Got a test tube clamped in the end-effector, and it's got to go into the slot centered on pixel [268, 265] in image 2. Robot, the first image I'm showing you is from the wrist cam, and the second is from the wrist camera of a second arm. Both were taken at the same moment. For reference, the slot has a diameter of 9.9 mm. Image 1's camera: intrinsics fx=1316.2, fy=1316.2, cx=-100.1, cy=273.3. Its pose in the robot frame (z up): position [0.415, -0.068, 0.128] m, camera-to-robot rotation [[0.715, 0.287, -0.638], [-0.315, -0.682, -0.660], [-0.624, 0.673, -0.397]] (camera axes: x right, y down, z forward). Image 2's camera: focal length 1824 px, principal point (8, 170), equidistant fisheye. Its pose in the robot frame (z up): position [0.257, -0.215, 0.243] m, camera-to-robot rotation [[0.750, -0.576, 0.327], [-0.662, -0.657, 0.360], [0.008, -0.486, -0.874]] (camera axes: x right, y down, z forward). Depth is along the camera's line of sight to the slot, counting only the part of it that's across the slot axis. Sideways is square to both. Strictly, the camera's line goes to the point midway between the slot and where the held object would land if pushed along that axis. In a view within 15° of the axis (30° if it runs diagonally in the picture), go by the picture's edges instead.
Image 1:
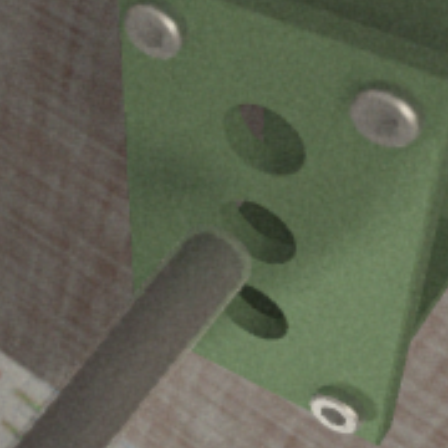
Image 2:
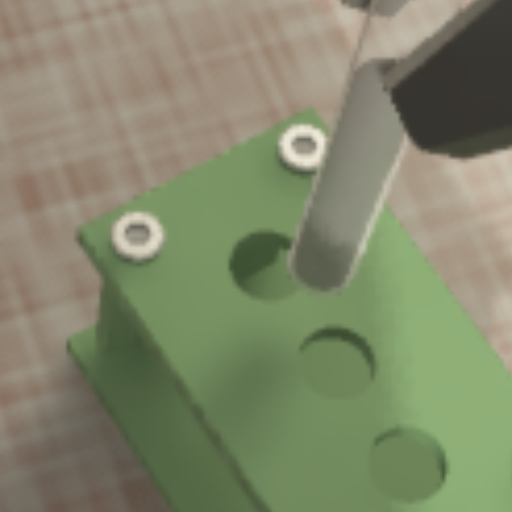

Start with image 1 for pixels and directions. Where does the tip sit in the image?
(221, 249)
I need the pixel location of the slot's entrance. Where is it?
(263, 140)
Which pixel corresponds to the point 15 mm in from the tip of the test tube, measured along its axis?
(142, 346)
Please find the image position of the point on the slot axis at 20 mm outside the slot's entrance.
(161, 265)
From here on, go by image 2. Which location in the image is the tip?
(319, 269)
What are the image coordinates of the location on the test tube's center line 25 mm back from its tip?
(355, 173)
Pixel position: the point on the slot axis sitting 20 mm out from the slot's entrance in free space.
(291, 189)
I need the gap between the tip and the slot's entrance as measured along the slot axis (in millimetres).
10.2
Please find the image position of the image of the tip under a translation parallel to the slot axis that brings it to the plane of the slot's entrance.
(306, 305)
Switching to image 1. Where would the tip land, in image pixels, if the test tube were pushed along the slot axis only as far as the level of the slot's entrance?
(270, 188)
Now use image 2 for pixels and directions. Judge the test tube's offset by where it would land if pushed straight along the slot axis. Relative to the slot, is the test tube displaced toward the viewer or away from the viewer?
Toward the viewer
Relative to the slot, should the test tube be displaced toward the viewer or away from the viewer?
Away from the viewer
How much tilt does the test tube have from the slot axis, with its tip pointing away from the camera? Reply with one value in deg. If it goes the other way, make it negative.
2
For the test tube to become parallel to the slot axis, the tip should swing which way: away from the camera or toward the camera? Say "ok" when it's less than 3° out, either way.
ok
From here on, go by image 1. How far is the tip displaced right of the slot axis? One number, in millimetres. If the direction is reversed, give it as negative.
3.8
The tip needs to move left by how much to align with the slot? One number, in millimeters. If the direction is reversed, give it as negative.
3.8
